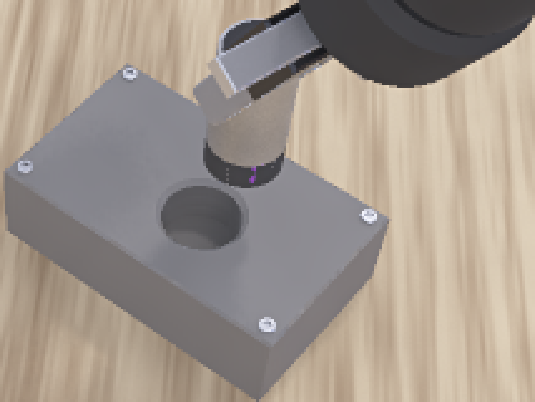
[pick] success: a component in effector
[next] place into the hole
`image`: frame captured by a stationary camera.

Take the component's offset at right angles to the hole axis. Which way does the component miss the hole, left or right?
right
